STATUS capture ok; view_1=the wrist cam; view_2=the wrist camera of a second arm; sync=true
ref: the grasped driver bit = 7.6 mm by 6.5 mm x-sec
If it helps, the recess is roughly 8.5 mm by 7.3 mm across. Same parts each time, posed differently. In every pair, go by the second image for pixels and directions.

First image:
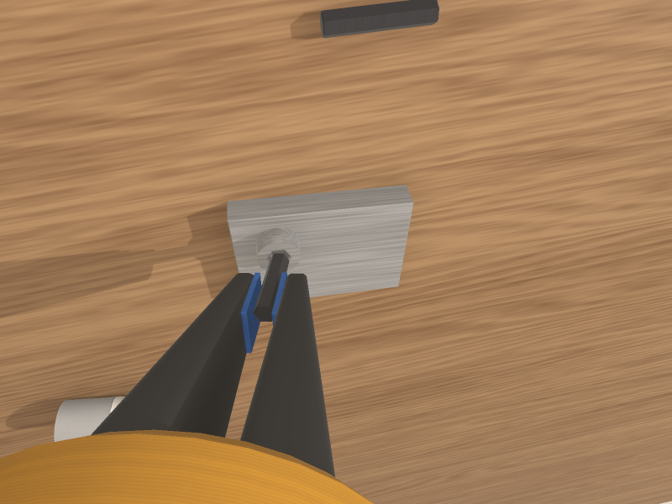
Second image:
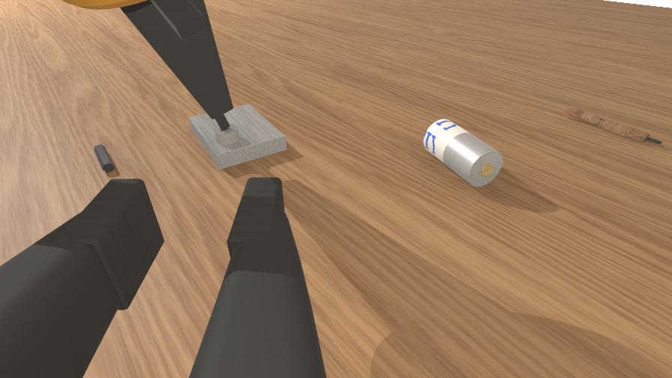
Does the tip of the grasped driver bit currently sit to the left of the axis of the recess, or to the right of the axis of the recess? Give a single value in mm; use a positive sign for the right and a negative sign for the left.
-0.3
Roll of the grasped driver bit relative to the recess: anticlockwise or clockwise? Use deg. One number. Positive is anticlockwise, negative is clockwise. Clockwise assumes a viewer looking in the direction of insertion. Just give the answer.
0
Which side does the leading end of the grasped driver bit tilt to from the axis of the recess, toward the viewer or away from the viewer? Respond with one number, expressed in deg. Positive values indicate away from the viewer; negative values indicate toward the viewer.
15
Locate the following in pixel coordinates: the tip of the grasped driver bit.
(225, 127)
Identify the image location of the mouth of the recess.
(225, 128)
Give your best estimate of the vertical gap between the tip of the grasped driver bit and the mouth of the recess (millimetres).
1.3 mm

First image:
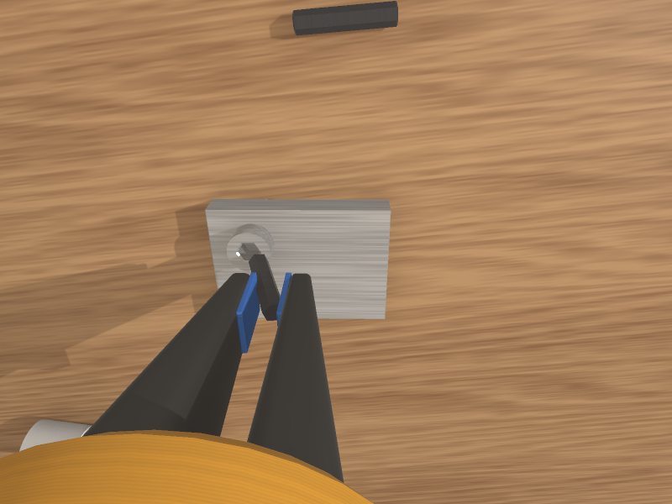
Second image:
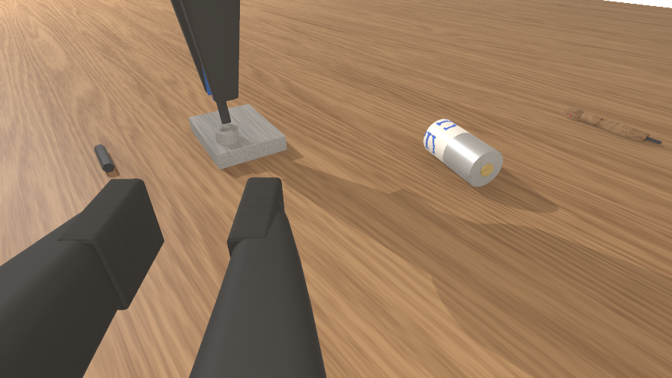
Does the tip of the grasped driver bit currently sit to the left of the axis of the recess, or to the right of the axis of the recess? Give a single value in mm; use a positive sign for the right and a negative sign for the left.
1.3
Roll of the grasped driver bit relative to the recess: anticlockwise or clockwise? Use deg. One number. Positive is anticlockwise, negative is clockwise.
-10
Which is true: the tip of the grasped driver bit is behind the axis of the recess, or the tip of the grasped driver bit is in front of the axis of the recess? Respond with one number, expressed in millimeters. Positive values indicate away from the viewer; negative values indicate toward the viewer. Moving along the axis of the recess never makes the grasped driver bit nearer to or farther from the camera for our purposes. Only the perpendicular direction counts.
4.4
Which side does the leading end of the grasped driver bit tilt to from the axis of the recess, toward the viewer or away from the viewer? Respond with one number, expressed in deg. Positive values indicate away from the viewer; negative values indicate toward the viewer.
-18
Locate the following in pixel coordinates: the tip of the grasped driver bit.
(226, 123)
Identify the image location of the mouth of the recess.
(225, 128)
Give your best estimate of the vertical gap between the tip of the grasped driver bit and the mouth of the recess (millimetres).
2.3 mm
